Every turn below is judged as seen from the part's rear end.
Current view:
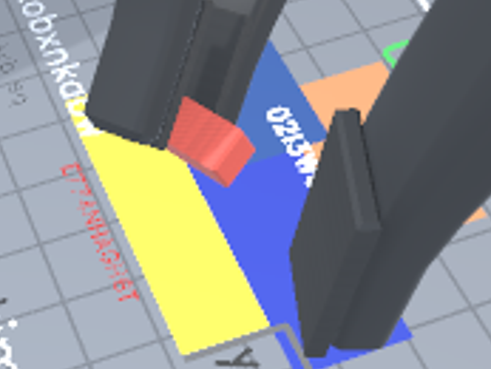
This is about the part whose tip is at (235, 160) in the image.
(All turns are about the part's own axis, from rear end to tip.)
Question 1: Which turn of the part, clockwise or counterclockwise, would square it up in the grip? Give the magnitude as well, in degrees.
Clockwise, 19 deg
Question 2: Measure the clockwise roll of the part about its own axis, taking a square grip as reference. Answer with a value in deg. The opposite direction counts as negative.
-19
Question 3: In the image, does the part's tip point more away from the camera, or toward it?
Toward
